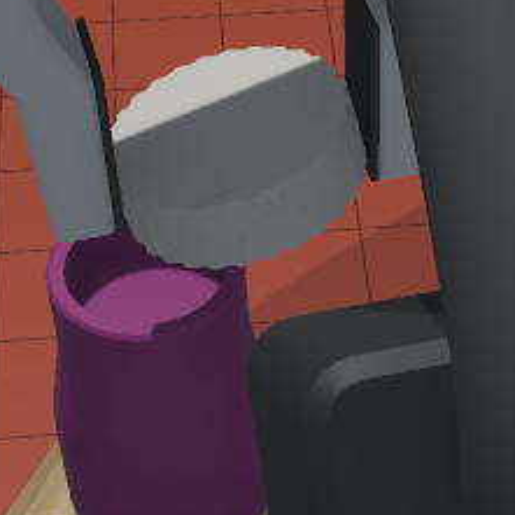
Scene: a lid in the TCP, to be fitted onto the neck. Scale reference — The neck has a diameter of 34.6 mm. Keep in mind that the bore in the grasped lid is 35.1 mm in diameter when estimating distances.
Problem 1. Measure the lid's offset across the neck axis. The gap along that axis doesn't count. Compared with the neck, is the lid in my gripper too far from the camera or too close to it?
It's too close to the camera.
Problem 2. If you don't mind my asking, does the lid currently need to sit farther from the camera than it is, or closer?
farther
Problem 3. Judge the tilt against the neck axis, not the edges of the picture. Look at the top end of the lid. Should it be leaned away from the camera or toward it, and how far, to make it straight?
Toward the camera, 5 degrees
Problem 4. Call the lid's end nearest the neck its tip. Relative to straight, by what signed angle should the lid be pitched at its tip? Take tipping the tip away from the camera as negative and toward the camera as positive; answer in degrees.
-5°
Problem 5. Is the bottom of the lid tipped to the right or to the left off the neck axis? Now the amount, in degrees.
13° right
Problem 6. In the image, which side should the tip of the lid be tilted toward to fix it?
Left
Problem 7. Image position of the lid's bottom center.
(246, 184)
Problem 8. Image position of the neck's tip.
(145, 265)
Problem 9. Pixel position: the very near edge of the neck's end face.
(150, 334)
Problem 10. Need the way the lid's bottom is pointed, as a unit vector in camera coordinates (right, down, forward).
[0.21, 0.65, 0.73]
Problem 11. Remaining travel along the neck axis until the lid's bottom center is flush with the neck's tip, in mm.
26.9 mm
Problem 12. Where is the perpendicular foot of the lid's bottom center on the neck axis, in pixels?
(129, 146)
